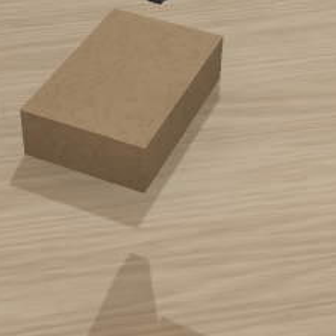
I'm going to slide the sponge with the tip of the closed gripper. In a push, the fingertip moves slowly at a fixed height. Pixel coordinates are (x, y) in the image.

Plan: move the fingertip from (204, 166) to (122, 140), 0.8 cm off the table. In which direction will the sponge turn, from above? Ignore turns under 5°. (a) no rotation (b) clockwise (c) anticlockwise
b
